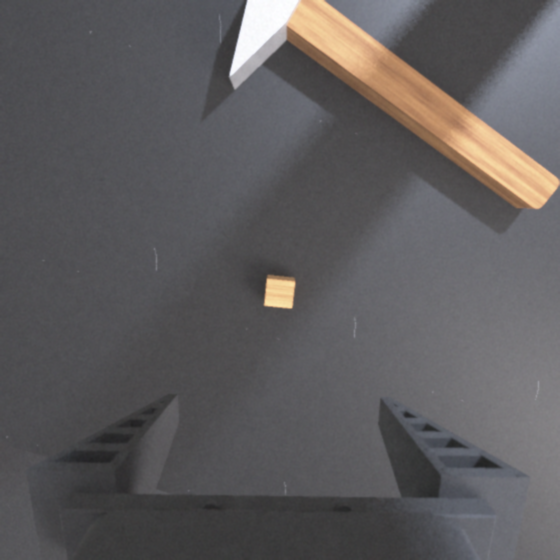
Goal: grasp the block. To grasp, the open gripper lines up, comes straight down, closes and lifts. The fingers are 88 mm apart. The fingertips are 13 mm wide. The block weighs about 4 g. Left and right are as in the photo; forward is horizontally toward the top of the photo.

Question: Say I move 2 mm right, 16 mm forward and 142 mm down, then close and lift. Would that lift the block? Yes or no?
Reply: Yes

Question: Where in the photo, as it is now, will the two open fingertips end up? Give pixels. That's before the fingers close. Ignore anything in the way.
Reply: (229, 290) and (336, 291)

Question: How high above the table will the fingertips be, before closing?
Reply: 3 mm

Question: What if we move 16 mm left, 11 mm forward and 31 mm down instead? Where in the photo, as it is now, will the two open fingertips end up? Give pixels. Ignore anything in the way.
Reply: (163, 354) and (333, 356)

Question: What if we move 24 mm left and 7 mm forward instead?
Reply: (122, 393) and (325, 396)
